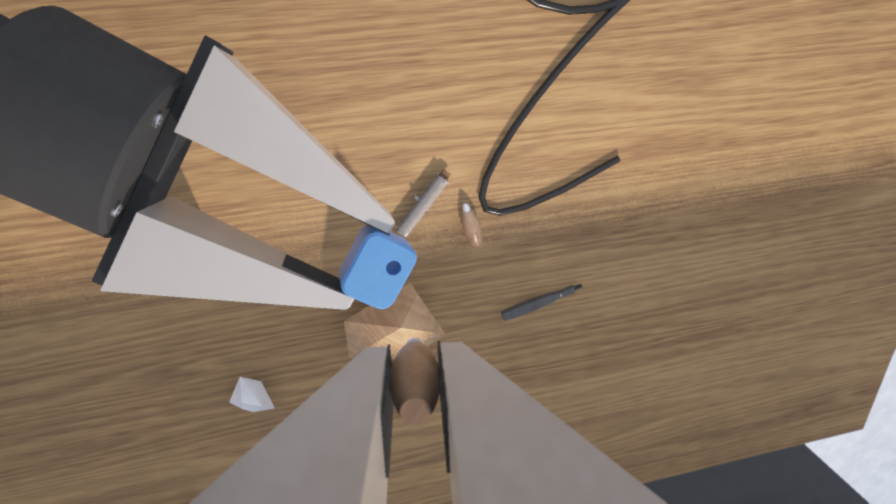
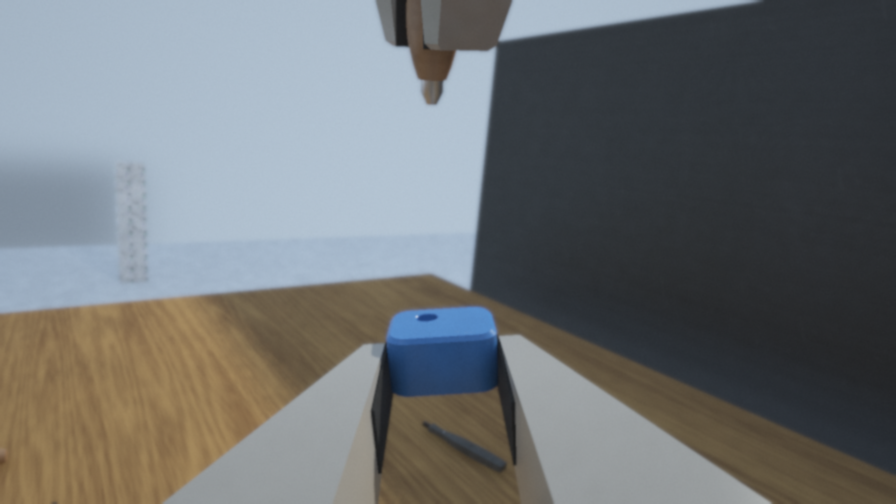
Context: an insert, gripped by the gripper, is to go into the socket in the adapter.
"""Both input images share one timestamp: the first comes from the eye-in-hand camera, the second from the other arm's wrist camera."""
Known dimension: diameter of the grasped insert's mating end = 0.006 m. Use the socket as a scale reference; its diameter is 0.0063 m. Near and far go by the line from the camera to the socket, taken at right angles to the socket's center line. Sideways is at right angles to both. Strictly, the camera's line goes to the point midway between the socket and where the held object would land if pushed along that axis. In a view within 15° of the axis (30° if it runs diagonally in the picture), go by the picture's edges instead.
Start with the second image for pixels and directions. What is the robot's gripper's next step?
Tilt the insert's tail end 5° to the left and 11° further from the camera, pivoting on its tip. Move the insert 5.3 mm to the left and 1.3 mm further from the camera. Then guide it straight in.
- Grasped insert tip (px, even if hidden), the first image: [414, 342]
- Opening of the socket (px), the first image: [393, 268]
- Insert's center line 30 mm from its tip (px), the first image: [415, 397]
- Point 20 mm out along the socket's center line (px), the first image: [402, 284]
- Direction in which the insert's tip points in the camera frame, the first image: [-0.07, -0.29, 0.96]
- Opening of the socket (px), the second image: [426, 317]
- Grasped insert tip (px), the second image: [431, 104]
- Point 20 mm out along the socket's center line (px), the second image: [421, 250]
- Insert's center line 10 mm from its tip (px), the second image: [432, 63]
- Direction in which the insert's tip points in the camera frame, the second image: [-0.04, 0.92, 0.40]
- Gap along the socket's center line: 59.0 mm
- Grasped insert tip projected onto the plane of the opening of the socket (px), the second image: [445, 317]
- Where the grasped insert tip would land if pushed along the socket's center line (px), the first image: [385, 278]
